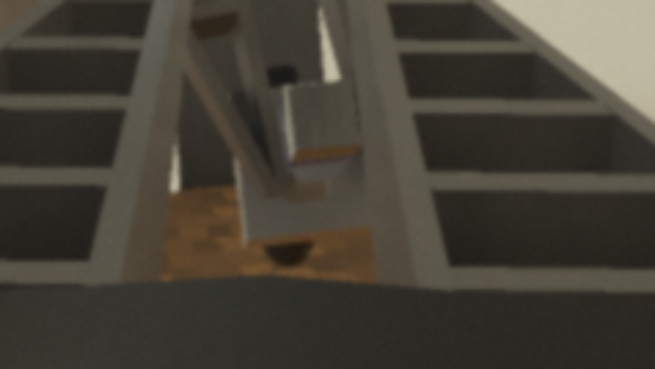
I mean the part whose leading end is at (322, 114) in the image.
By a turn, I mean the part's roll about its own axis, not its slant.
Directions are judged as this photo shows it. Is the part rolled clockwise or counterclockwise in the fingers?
Clockwise
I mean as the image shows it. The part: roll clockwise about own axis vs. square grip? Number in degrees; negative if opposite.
7
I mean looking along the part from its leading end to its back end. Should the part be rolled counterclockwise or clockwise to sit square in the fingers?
Counterclockwise
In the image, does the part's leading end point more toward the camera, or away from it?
Toward
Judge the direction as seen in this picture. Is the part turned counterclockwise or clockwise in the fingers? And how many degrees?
7° clockwise
